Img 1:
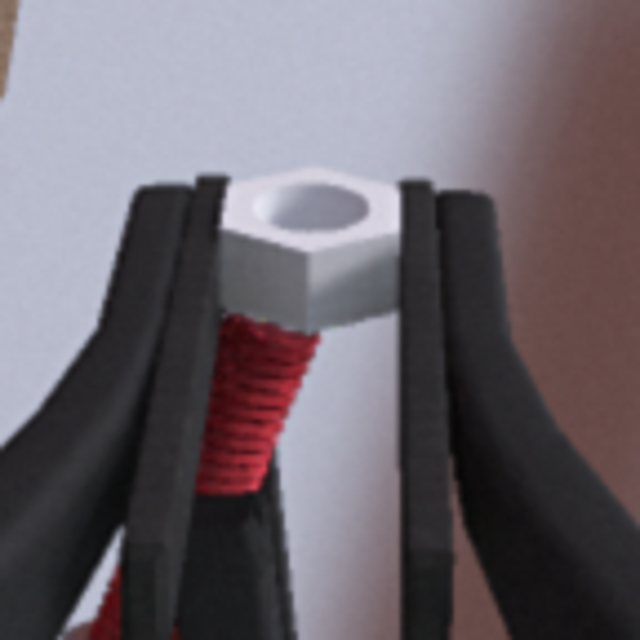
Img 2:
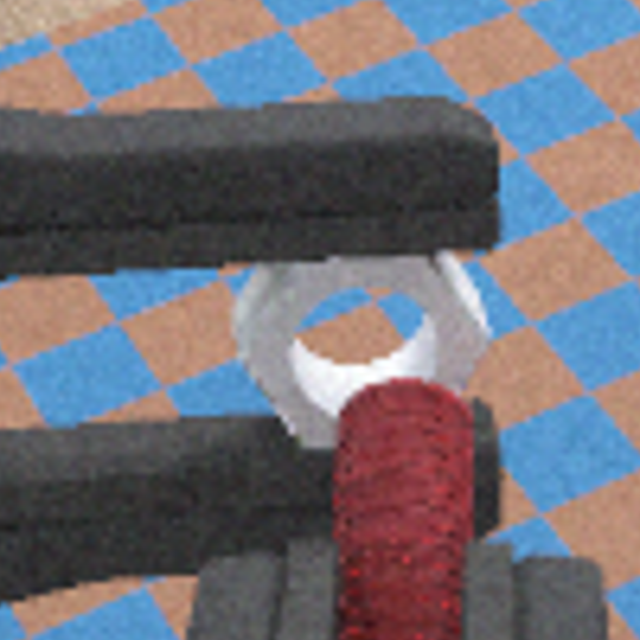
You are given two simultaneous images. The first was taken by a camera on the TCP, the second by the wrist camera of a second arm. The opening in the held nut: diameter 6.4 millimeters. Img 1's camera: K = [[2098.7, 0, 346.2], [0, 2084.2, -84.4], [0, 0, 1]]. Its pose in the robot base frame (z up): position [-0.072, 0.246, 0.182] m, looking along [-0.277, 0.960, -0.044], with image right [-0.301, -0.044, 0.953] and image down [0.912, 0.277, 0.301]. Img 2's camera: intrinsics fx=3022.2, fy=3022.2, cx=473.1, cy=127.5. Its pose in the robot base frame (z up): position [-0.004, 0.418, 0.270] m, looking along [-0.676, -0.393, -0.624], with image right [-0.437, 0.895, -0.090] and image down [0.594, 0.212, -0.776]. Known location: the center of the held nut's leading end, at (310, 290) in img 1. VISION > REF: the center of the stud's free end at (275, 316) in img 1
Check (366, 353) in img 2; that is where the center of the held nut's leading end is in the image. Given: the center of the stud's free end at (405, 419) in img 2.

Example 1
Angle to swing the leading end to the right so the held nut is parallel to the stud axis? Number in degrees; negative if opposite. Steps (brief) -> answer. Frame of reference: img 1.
Leading end at (310, 290)
10 mm back along its center line: (312, 125)
If it were straight, that would be at (378, 131)
The difference has a component of 62.5 px to the left
At about 18.3 px/mm, that's 62.5 / 18.3 = 3.4 mm
Its tail end leans asin(3.4 / 10) = 20° that way, so its leading end points to the right
So: -20

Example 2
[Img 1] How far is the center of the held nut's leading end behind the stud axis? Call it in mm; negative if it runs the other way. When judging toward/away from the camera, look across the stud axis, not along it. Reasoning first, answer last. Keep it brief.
Img 1: leading end at (310, 290), stud at (275, 316)
Img 2: leading end at (366, 353), stud at (405, 419)
Let g be the gap along the axis, d the offset away from img 1's camera, and s the offset to the right in img 1
s ≈ 1.3 mm
In img 1 it looks 2.1 mm out along the axis: 0.94 g + 0.35 d = 2.1
In img 2 it looks -1.8 mm across the axis (right is positive): 0.99 d - 0.14 s = -1.8
Solving: g = 2.8 mm, d = -1.6 mm
So: -1.6

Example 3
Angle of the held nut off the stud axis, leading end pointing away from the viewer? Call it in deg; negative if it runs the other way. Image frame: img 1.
+10
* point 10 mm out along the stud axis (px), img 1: (341, 159)
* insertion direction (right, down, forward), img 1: [-0.38, 0.91, 0.17]
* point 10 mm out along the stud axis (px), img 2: (409, 250)
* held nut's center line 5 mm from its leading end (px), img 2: (356, 302)
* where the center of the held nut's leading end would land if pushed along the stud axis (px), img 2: (364, 402)
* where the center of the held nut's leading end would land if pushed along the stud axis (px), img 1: (292, 334)
